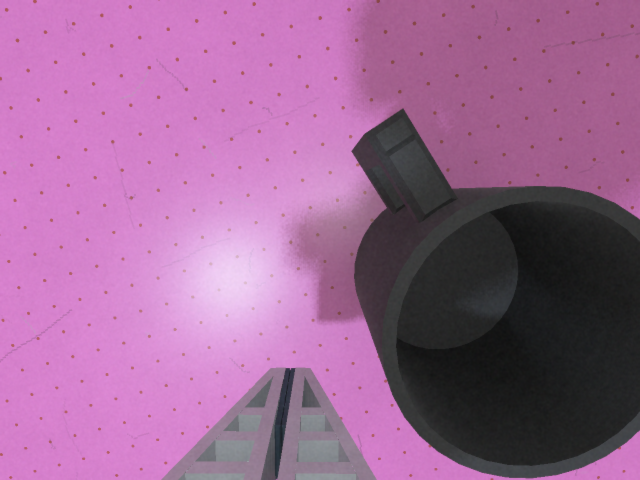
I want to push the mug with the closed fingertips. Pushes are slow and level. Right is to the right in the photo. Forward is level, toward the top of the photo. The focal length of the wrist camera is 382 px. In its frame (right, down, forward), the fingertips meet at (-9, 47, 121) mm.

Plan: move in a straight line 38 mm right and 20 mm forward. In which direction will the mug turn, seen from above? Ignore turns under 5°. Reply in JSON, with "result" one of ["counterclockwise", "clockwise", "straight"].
{"result": "straight"}
